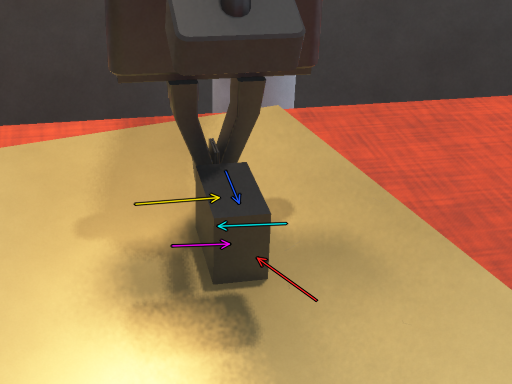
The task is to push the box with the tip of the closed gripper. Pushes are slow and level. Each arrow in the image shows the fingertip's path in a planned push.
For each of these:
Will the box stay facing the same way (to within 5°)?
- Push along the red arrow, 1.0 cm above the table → Yes
